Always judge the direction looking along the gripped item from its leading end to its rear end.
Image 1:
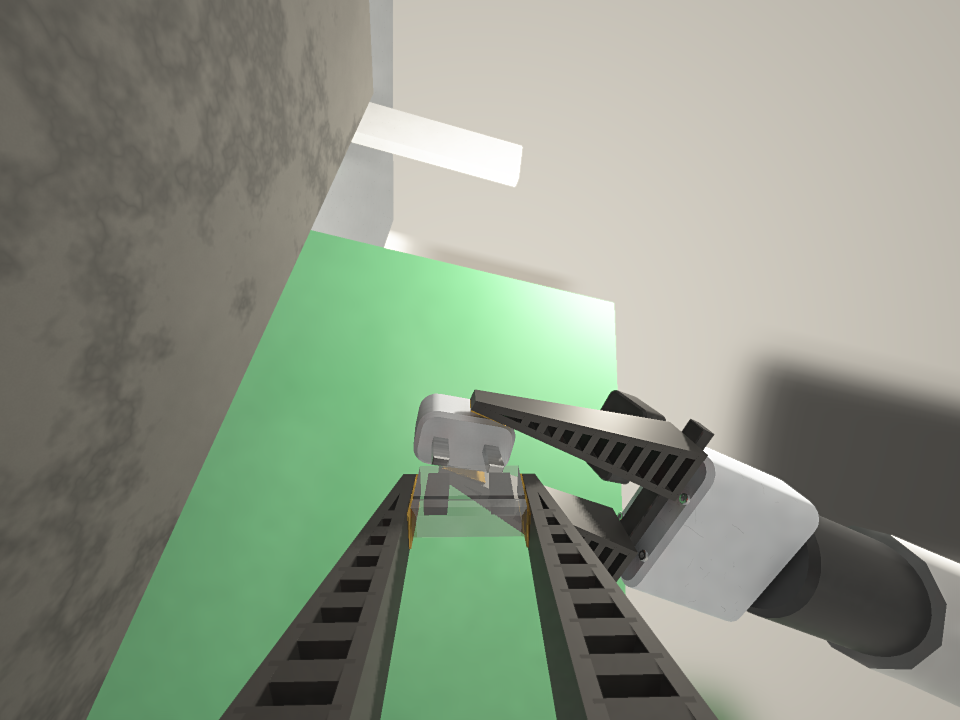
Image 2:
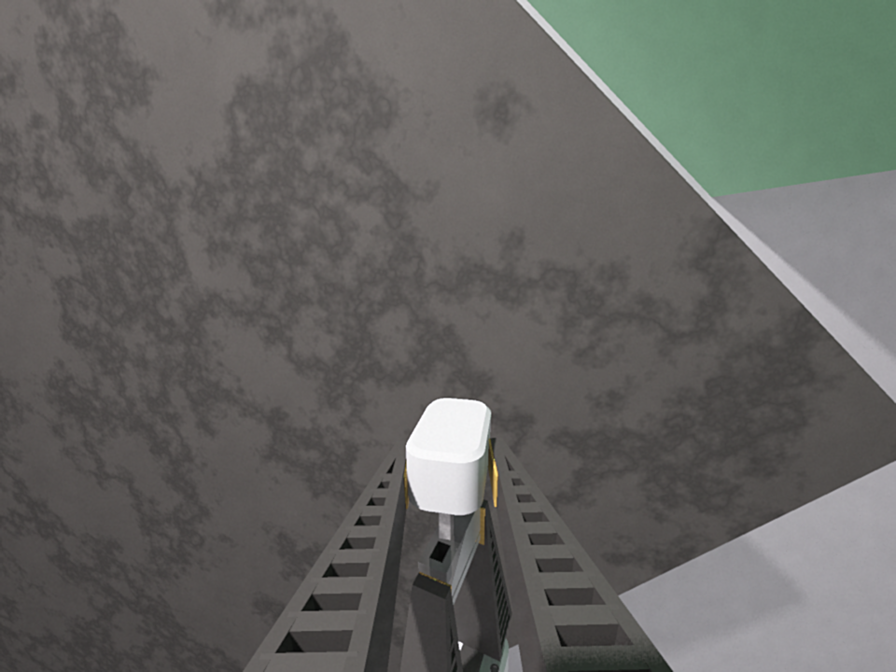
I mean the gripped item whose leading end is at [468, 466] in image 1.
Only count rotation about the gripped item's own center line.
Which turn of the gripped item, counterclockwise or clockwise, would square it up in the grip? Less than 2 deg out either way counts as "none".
clockwise

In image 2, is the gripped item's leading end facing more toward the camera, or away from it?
away
